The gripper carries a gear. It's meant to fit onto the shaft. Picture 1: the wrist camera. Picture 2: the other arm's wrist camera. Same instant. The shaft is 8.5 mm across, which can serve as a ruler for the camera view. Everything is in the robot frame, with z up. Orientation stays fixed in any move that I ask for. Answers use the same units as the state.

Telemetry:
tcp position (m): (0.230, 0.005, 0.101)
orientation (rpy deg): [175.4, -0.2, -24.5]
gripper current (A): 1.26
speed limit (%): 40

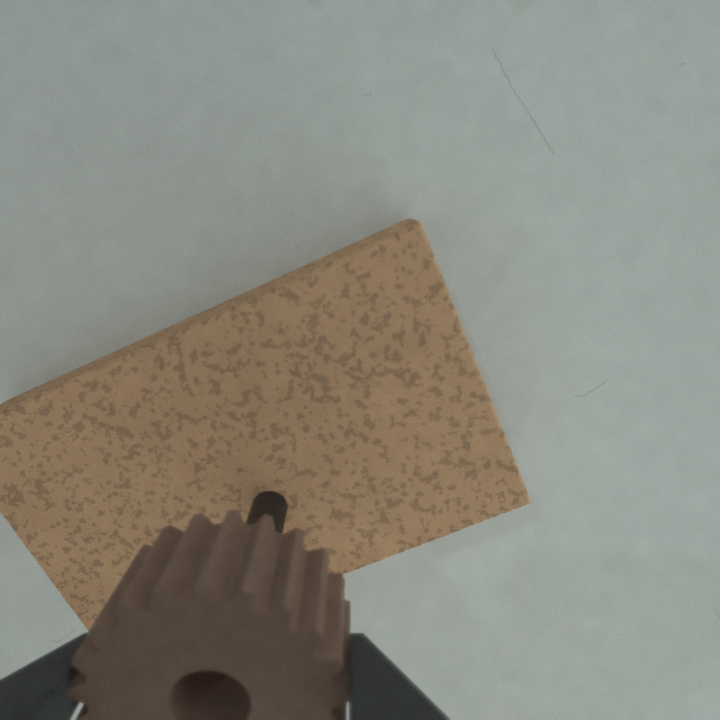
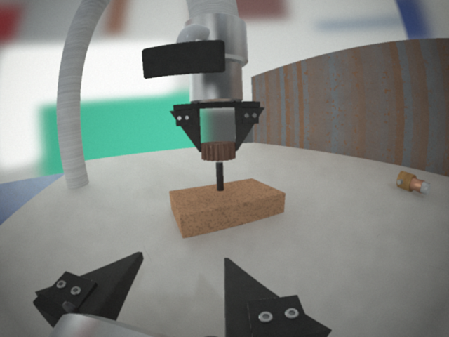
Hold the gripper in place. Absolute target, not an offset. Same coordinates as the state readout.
(0.230, 0.005, 0.101)
